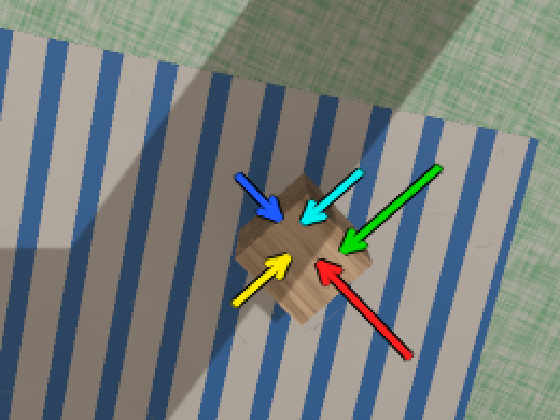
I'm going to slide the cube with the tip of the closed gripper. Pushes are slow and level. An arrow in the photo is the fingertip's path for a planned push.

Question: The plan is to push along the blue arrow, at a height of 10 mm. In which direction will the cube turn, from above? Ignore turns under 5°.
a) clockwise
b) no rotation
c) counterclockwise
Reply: b
